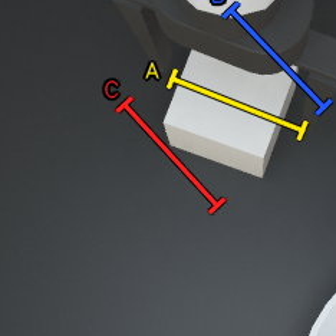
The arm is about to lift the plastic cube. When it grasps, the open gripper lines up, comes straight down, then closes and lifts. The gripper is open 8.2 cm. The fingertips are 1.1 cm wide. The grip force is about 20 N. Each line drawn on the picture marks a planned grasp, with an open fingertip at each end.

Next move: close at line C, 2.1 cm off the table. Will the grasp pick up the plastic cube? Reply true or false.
false
